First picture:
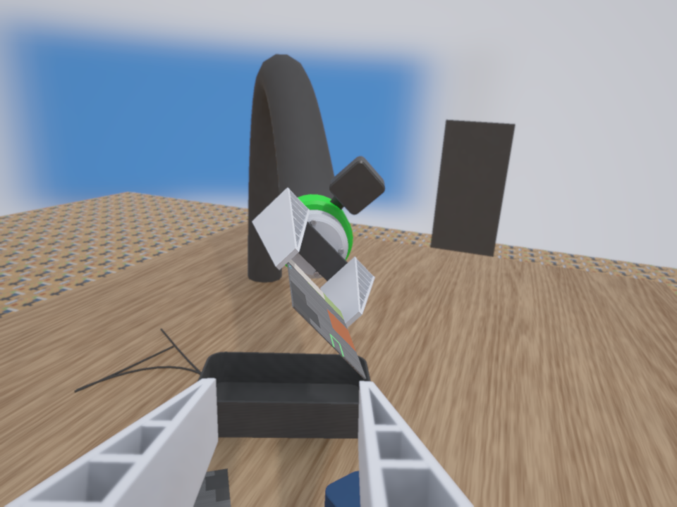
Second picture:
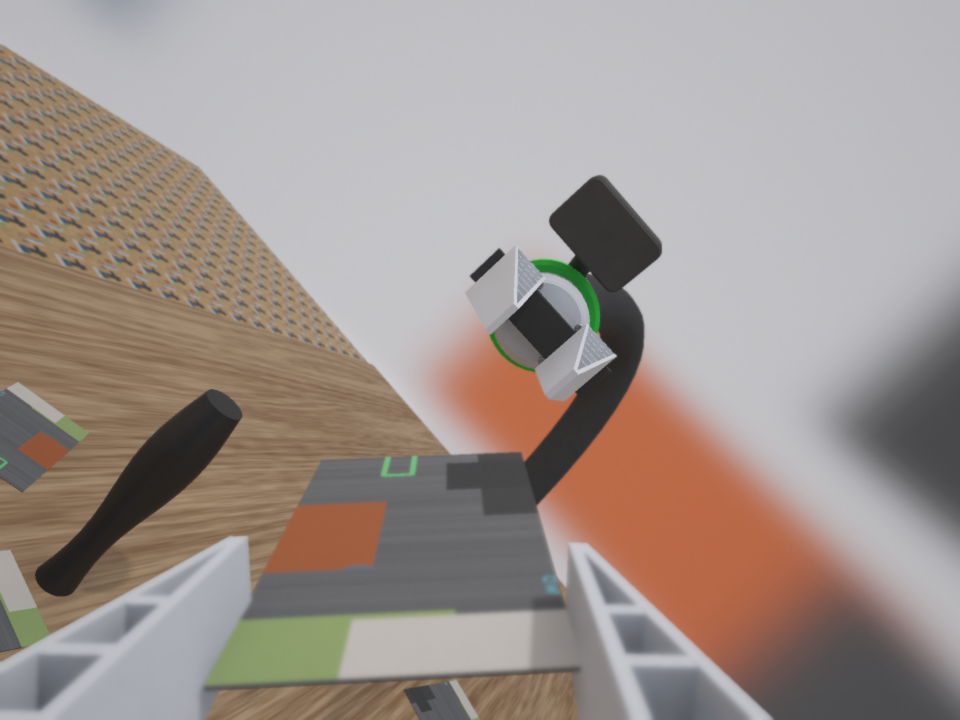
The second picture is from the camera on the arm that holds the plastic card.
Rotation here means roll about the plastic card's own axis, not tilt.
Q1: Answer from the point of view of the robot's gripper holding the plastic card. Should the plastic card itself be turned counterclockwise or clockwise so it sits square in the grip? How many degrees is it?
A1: clockwise, 2°
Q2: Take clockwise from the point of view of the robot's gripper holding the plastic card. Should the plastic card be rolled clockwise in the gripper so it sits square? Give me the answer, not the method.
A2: yes
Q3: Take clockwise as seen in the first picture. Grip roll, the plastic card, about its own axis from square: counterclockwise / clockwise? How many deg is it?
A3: clockwise, 2°
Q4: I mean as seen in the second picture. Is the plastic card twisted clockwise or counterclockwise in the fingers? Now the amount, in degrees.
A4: counterclockwise, 2°
